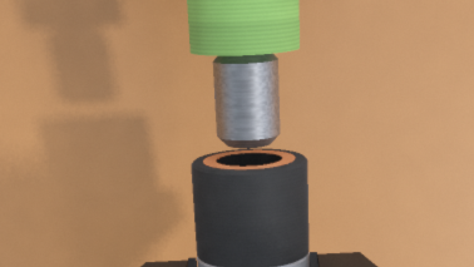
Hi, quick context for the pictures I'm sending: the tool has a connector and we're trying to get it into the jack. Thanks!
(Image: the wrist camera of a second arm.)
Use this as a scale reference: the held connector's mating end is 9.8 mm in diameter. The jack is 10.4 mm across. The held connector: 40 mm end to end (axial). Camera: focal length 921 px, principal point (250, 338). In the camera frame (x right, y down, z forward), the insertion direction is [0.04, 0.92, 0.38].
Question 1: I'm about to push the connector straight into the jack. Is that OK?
Yes. It's lined up and straight, so guide it straight in.

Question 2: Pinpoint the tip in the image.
(248, 143)

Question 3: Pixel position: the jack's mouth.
(249, 159)

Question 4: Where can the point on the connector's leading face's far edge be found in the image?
(248, 139)

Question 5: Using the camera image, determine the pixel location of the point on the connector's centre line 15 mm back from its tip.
(244, 42)

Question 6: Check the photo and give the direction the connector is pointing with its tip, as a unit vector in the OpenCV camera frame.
[0.04, 0.92, 0.38]

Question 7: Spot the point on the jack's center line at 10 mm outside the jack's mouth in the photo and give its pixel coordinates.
(246, 93)

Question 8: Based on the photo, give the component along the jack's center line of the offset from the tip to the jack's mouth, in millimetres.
2 mm

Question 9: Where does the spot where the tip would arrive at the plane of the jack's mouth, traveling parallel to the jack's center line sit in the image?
(249, 159)

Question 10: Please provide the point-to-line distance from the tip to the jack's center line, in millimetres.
0 mm
